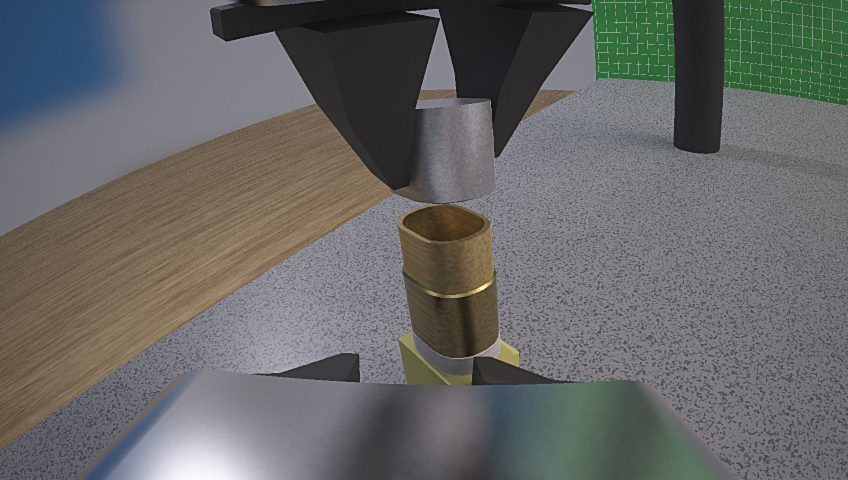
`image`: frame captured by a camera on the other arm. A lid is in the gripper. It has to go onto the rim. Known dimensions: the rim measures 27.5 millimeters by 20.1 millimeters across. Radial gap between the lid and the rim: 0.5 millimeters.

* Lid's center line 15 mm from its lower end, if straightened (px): (435, 134)
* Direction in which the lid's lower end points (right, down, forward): [0.10, 0.93, 0.36]

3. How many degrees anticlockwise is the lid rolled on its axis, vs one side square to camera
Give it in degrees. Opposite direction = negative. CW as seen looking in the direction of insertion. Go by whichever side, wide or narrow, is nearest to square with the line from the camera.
33
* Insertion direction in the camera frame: [0.12, 0.89, 0.44]
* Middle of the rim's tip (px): (442, 221)

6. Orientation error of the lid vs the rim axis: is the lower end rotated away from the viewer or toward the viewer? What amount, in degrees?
5 deg toward

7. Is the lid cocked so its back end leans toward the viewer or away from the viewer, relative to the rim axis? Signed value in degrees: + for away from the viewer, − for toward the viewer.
5
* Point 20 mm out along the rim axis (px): (433, 149)
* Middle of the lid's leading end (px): (441, 187)
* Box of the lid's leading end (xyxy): [390, 174, 496, 204]

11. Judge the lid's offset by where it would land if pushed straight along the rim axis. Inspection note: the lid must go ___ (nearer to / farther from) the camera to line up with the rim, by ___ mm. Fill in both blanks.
Nearer to, 5.4 mm

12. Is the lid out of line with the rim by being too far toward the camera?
No
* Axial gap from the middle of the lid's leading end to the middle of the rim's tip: 7.7 mm
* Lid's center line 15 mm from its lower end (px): (436, 133)
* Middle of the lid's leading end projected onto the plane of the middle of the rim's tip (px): (444, 213)
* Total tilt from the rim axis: 5 deg
